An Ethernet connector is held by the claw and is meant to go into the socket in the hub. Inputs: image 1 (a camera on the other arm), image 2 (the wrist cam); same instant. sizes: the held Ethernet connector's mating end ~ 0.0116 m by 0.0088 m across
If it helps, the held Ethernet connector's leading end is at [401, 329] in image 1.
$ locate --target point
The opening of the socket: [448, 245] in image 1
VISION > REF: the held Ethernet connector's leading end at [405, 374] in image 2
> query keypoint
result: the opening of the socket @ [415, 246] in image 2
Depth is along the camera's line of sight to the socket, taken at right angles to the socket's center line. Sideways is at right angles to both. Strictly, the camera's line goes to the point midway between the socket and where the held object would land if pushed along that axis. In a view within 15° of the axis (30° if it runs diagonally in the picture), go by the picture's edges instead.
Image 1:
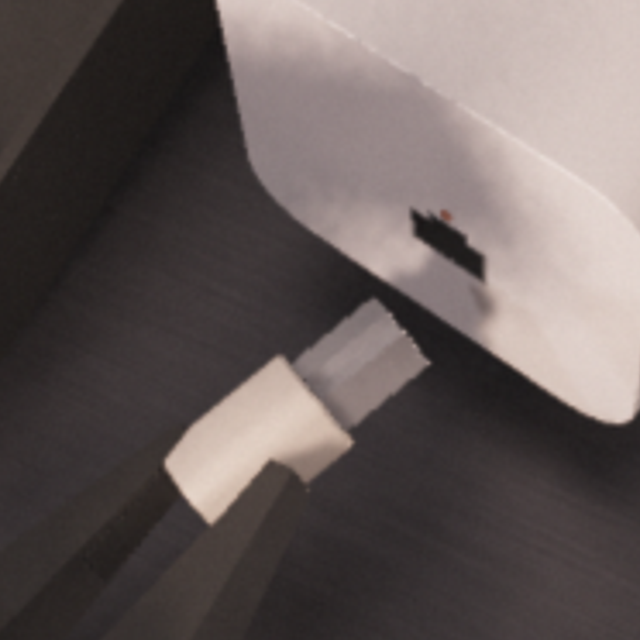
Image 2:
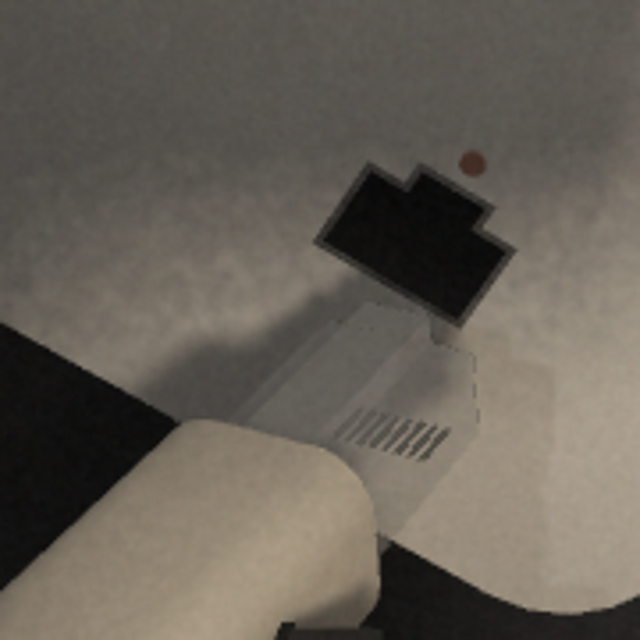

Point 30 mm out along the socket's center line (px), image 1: [314, 398]
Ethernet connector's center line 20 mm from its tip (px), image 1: [289, 421]
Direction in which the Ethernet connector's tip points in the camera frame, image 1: [0.77, -0.63, 0.03]
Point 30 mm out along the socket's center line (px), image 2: [311, 496]
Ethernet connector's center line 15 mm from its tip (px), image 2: [277, 513]
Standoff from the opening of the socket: 14 mm
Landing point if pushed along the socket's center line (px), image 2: [446, 266]
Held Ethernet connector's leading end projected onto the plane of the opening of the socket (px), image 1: [464, 256]
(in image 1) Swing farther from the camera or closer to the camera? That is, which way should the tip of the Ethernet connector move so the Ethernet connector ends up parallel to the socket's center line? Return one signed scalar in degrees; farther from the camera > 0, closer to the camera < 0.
17
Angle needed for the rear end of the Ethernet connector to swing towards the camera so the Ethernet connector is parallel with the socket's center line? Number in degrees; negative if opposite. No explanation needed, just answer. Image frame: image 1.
17
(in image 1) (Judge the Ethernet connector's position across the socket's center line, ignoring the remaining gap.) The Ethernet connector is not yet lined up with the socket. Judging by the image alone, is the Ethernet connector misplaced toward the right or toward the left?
Toward the right
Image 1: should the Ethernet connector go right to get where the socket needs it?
no
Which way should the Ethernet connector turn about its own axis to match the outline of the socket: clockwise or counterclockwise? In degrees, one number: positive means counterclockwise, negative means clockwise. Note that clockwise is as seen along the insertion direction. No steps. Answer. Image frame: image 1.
-34
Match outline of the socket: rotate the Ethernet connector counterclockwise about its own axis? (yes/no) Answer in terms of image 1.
No
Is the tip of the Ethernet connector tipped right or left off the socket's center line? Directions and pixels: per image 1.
Right
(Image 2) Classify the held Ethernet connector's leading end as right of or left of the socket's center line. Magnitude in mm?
3 mm right
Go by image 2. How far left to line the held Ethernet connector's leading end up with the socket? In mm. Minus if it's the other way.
3
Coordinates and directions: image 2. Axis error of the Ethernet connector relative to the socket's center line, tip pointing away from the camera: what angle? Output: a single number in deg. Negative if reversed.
-9
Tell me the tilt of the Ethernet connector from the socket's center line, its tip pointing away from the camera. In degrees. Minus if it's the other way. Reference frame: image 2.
-9
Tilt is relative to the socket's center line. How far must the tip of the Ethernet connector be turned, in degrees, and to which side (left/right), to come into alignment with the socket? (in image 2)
17 degrees, left
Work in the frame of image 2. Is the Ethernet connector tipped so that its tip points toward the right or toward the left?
Its tip points toward the right.
